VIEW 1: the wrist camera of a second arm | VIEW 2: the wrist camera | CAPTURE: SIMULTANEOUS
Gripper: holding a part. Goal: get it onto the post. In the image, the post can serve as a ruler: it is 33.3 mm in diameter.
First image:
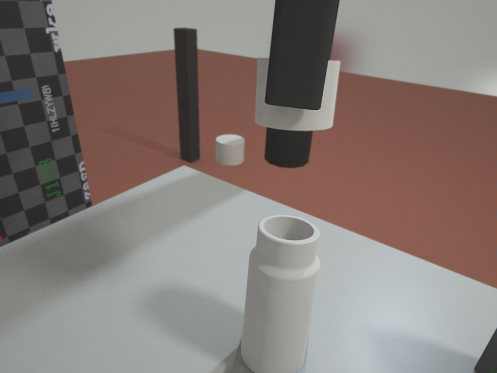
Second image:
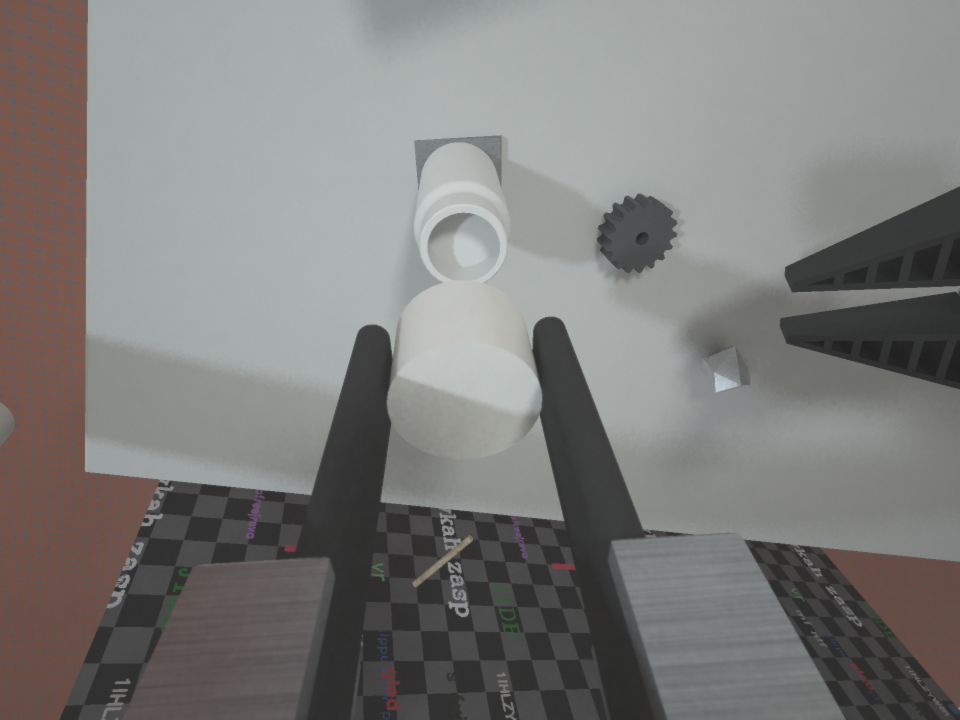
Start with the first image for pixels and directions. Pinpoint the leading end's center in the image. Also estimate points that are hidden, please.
[293, 123]
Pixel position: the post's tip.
[288, 227]
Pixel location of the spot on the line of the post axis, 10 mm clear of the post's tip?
[290, 210]
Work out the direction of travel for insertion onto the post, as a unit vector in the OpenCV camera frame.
[-0.08, 0.93, 0.35]
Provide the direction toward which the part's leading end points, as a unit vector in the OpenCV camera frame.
[-0.04, 0.94, 0.35]
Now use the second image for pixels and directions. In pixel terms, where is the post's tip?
[463, 248]
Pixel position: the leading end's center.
[461, 337]
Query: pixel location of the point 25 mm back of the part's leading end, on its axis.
[464, 393]
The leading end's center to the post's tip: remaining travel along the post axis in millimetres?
55.8 mm
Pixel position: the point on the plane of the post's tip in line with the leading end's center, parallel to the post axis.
[458, 260]
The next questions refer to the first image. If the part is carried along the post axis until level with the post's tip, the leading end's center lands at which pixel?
[280, 224]
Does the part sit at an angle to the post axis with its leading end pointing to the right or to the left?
Right
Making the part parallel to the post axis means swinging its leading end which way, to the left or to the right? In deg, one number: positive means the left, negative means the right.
2
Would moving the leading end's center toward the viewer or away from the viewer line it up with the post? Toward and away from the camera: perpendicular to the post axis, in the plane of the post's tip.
Toward
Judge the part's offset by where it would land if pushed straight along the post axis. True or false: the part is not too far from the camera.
False
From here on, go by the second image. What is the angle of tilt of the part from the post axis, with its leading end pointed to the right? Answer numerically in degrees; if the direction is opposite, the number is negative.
0
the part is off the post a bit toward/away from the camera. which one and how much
away, 4.6 mm
